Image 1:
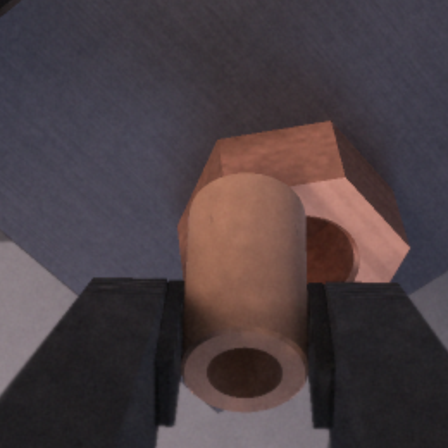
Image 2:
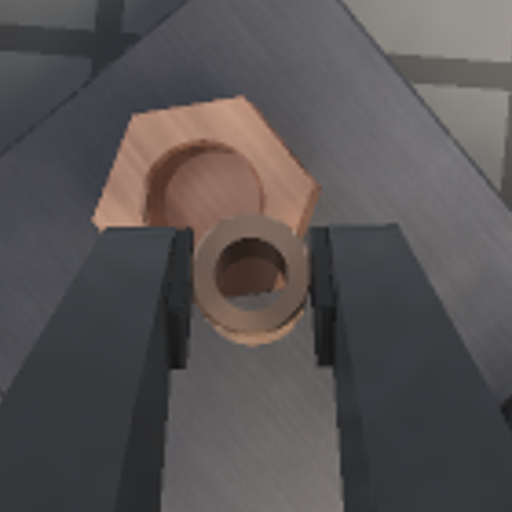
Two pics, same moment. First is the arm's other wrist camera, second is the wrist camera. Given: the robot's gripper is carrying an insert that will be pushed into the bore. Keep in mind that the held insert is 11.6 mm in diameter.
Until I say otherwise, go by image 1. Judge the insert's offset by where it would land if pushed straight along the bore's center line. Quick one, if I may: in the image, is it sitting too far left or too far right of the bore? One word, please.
left
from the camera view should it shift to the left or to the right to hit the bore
to the right
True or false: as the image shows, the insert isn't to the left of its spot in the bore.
False
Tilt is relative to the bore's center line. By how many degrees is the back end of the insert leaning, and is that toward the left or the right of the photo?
7°, toward the left.
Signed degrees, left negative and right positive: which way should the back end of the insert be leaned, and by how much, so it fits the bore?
+7°
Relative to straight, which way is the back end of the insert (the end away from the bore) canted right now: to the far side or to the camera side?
Far side
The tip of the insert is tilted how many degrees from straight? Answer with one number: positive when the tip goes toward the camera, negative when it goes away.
+4°
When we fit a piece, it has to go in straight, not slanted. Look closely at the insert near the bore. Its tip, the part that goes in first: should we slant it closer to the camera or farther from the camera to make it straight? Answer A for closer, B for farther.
B
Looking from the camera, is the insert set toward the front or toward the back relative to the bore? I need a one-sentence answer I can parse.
It is set toward the front.
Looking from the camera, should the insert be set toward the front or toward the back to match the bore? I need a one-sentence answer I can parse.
It should be set toward the back.
